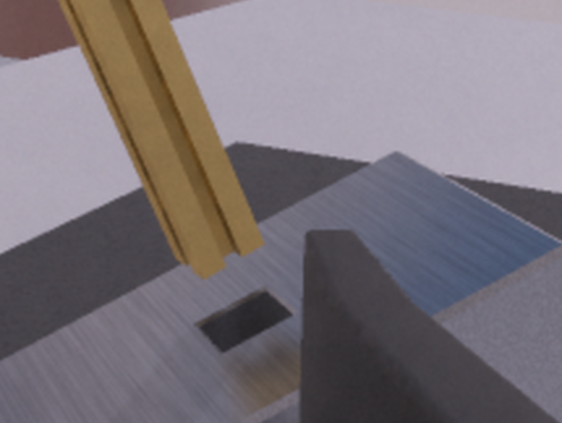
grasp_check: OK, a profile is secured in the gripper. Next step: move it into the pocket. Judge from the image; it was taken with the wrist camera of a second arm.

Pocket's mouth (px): (244, 318)
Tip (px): (219, 251)
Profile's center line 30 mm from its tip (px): (137, 65)
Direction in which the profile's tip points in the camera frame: [0.38, 0.80, 0.46]
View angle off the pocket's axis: 63.5°
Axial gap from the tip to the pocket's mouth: 9.2 mm
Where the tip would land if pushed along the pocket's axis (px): (243, 305)

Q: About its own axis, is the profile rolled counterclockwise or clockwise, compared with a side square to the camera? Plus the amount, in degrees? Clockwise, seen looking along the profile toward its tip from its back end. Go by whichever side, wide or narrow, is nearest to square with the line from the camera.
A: Counterclockwise, 14.7°

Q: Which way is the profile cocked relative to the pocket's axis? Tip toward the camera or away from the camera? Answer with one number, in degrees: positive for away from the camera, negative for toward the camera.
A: 2.4

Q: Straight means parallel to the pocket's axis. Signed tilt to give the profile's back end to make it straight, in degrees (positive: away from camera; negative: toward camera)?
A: +2.4°

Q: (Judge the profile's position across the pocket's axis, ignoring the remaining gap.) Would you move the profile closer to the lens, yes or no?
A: Yes
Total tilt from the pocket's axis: 2.4°
